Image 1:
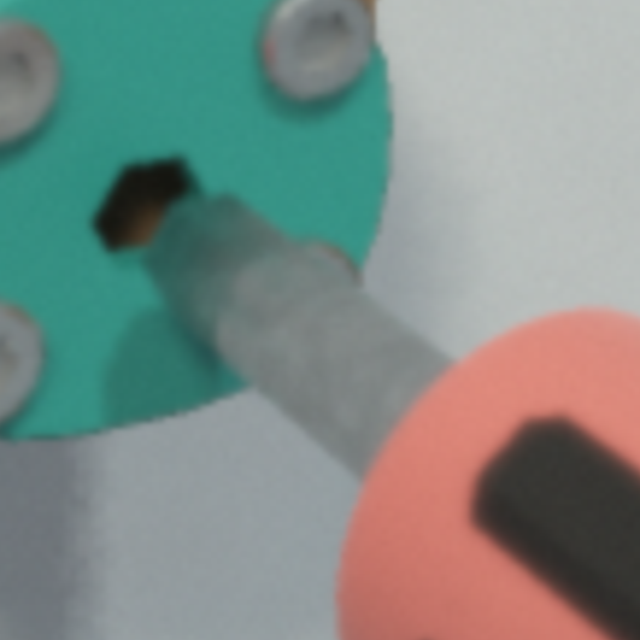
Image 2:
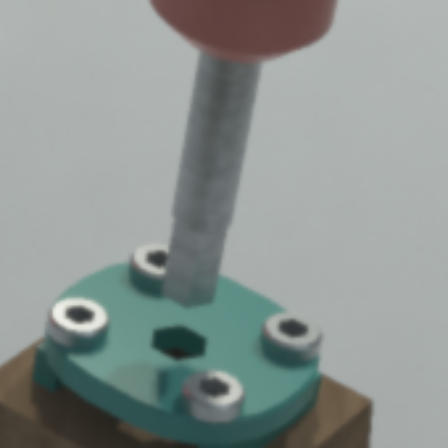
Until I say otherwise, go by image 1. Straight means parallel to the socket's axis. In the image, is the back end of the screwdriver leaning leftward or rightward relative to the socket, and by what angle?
Rightward, 2.0°
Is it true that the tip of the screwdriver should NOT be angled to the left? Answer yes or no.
yes
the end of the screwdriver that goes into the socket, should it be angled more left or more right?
right
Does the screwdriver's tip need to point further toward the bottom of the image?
Yes
